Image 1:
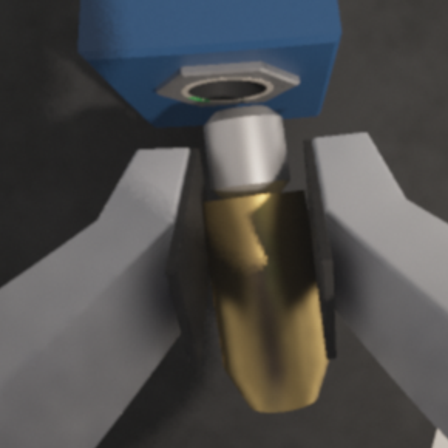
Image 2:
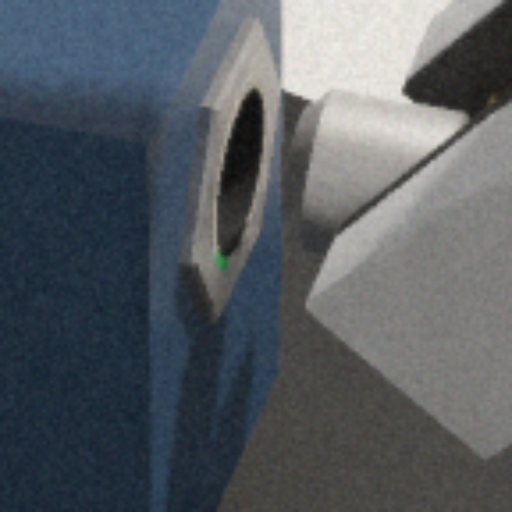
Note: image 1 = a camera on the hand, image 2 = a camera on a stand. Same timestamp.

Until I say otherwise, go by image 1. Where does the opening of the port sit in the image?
(227, 90)
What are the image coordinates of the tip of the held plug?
(241, 111)
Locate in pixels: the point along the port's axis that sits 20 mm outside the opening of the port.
(235, 212)
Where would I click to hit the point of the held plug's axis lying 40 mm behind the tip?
(275, 353)
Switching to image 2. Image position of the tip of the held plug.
(294, 164)
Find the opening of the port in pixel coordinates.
(240, 172)
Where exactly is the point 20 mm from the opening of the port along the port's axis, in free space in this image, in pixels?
(495, 218)
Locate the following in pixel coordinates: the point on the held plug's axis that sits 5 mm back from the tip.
(358, 177)
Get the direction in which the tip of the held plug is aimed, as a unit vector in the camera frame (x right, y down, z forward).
[-0.97, -0.20, 0.14]
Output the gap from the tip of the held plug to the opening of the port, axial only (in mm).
3.7 mm
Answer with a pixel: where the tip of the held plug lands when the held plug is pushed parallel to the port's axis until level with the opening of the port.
(247, 156)
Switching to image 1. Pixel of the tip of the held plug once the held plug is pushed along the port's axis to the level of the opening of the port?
(239, 89)
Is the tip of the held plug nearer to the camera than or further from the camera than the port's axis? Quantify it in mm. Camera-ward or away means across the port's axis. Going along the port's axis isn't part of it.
nearer, 0.2 mm
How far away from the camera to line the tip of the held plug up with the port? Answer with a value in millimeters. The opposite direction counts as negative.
0.2
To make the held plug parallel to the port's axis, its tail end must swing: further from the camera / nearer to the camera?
nearer
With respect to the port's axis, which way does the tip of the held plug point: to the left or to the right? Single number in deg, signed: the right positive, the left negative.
-4
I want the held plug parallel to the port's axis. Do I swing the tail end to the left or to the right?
left
